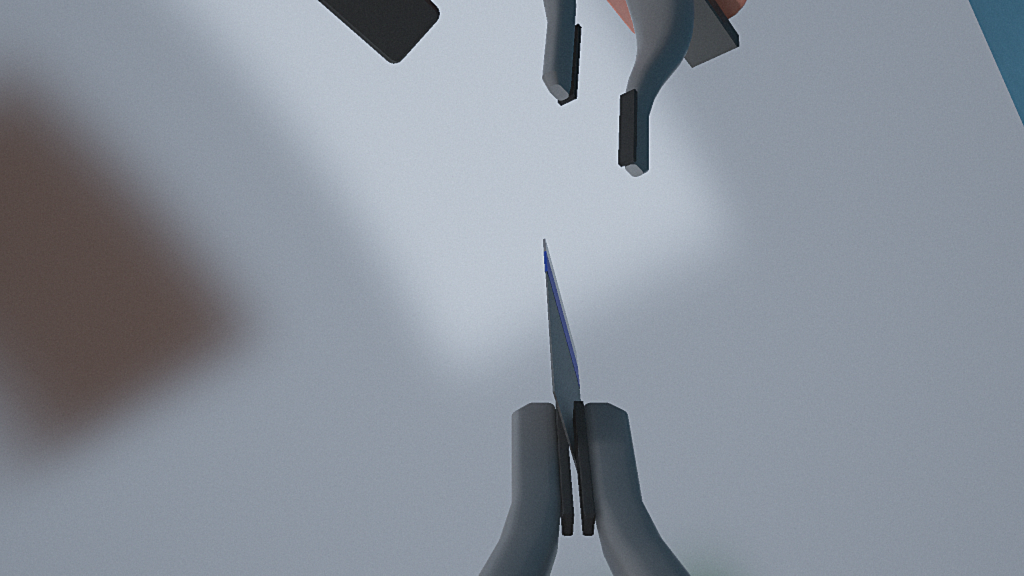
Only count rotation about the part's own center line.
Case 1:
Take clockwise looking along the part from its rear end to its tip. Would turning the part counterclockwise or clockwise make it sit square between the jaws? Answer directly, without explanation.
clockwise
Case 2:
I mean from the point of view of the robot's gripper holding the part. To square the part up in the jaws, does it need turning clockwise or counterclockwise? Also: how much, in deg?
14° clockwise
